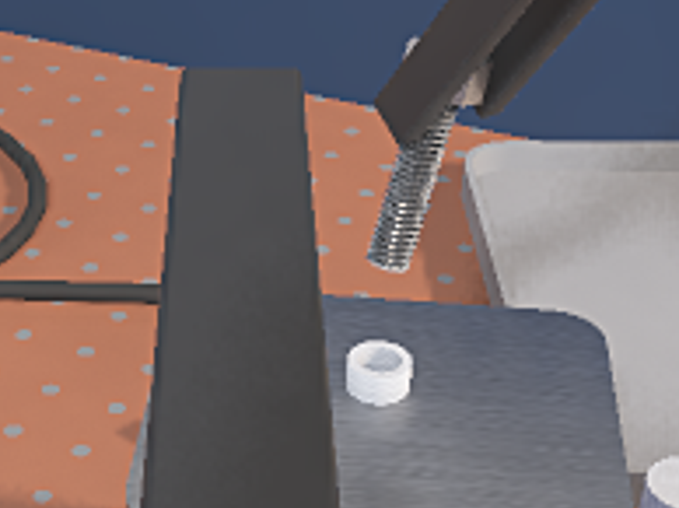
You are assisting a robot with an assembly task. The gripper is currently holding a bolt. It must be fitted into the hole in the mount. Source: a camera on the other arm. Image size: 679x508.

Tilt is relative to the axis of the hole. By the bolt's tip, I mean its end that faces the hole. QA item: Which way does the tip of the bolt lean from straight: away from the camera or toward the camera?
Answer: The tip leans 12° toward the camera.
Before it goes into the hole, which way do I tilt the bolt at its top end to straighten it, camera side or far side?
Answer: Camera side
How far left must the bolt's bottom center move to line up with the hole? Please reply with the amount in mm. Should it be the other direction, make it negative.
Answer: 0
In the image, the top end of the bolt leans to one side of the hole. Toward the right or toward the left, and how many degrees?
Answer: Toward the right, 11°
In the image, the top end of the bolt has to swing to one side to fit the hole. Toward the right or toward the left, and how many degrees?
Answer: Toward the left, 11°
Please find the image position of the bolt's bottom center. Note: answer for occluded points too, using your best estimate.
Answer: (387, 263)
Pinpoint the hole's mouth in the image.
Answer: (379, 359)
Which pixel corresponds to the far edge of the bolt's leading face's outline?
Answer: (386, 256)
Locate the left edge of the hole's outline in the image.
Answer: (357, 357)
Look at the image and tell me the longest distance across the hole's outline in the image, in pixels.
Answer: 44
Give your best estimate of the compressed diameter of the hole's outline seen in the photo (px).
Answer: 25
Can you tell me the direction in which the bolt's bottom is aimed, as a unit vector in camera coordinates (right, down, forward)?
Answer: [-0.24, 0.87, 0.43]
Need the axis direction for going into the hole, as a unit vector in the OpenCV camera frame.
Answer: [-0.02, 0.80, 0.60]
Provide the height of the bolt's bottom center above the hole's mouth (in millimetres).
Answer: 21
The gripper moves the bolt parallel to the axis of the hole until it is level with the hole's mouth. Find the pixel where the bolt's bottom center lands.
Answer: (378, 361)
